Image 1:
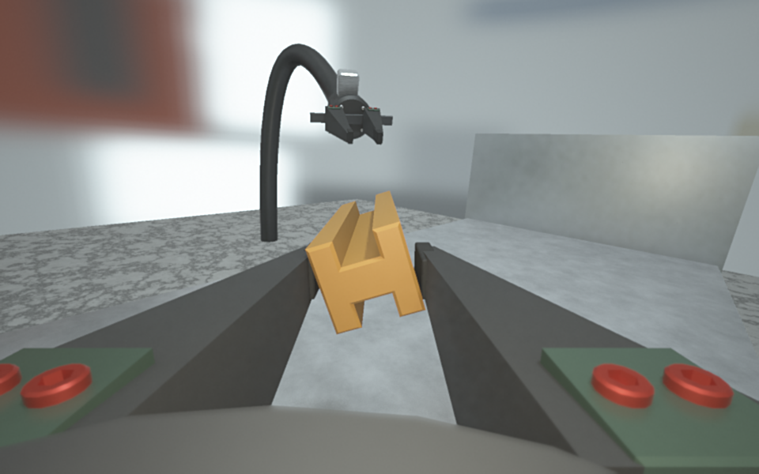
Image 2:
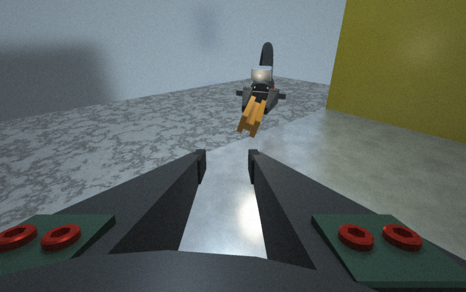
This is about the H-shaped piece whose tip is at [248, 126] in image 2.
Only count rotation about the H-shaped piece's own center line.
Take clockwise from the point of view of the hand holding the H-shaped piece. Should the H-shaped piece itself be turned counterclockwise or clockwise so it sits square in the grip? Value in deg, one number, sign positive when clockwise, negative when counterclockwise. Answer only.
17
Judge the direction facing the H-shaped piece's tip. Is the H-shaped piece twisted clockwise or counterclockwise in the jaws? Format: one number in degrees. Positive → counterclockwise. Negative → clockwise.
-17
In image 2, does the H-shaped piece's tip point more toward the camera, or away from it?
toward
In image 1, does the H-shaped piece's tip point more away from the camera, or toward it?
away
